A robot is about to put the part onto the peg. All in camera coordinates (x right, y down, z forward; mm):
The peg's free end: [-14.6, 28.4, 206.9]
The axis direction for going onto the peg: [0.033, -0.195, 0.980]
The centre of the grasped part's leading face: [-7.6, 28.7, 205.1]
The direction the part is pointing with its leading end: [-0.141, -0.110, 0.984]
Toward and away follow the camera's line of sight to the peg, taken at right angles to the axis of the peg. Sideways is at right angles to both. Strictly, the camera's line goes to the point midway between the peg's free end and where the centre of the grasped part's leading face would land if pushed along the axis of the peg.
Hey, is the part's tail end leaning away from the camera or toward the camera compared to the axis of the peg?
toward
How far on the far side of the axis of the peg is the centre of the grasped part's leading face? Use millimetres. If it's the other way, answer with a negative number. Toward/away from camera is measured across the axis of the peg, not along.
-2
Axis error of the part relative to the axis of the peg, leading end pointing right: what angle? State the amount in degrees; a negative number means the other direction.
-8.4
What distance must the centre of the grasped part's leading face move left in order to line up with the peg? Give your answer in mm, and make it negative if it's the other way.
7
